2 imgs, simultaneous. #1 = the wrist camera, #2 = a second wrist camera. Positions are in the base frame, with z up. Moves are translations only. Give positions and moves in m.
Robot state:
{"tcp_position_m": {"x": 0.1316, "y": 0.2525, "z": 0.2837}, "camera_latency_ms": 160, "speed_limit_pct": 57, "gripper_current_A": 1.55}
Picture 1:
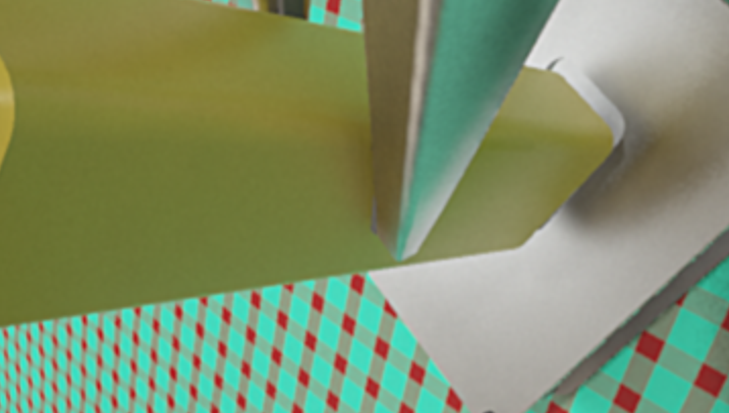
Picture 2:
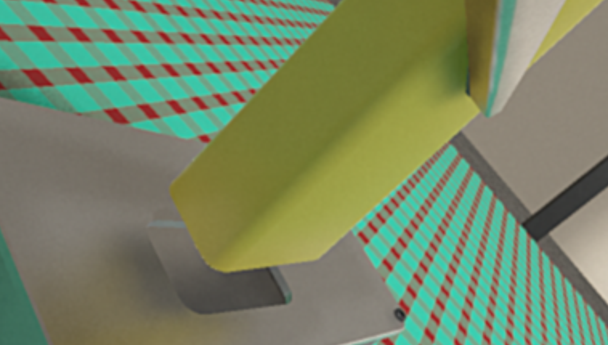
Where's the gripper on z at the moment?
0.2837
